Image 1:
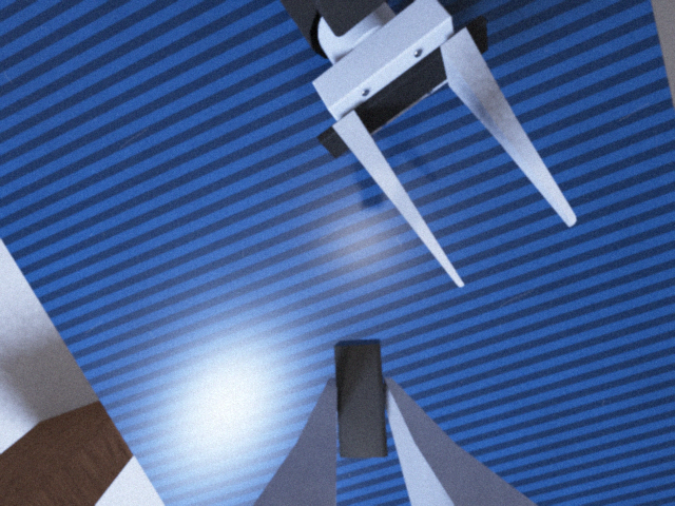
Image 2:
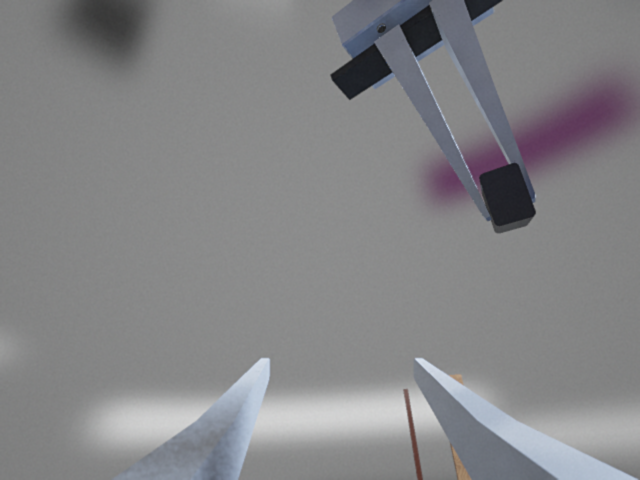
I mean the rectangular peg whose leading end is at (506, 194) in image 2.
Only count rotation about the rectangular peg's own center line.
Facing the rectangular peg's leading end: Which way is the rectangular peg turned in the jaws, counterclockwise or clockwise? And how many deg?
6 deg clockwise
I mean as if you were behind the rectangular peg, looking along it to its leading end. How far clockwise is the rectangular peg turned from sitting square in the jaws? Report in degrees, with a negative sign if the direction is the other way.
-6
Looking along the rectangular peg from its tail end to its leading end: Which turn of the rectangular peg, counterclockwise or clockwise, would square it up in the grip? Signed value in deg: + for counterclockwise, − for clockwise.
-6
